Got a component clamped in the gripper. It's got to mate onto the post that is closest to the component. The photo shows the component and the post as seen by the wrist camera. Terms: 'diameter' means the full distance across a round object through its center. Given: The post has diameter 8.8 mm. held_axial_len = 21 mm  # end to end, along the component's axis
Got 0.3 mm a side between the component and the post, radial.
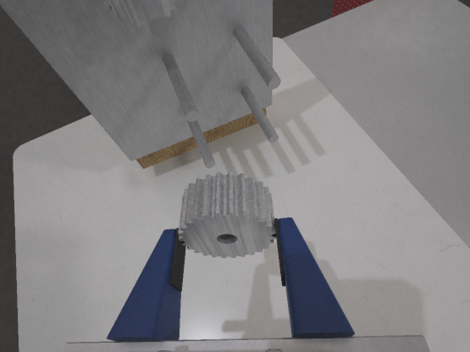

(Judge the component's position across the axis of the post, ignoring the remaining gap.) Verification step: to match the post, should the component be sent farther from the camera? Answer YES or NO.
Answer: YES
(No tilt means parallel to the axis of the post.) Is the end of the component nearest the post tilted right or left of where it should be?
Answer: right
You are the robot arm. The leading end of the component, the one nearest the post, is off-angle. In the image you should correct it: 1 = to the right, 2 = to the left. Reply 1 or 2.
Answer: 2
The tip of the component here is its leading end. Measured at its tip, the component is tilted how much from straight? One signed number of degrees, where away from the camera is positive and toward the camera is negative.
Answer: +11°
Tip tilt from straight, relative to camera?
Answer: 11° away from the camera.
